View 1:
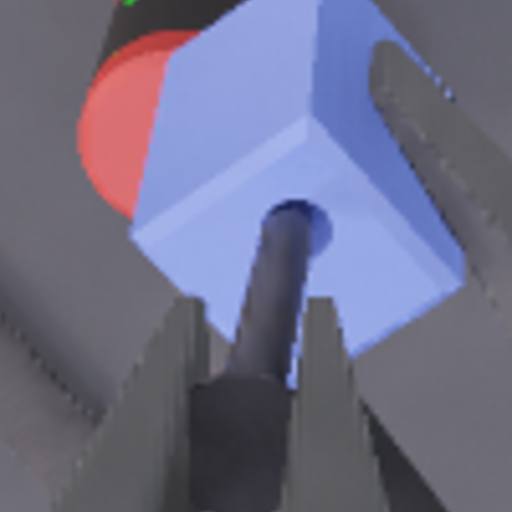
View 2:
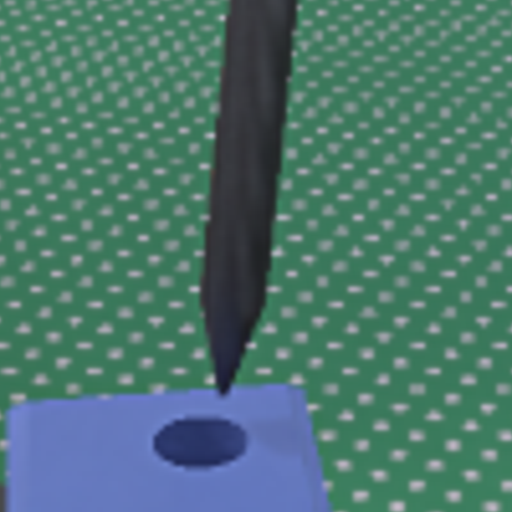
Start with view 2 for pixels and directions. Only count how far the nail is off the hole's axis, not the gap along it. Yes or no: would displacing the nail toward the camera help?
Yes
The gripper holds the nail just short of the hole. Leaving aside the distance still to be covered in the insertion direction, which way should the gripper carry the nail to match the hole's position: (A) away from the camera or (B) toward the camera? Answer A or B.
B
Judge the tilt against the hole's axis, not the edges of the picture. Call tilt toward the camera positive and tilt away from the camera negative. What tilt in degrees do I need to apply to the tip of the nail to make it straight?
-12°
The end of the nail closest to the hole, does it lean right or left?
It leans left.
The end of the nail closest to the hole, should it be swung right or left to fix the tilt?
It should be swung right.
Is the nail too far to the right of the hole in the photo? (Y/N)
Y
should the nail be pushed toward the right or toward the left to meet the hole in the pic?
toward the left
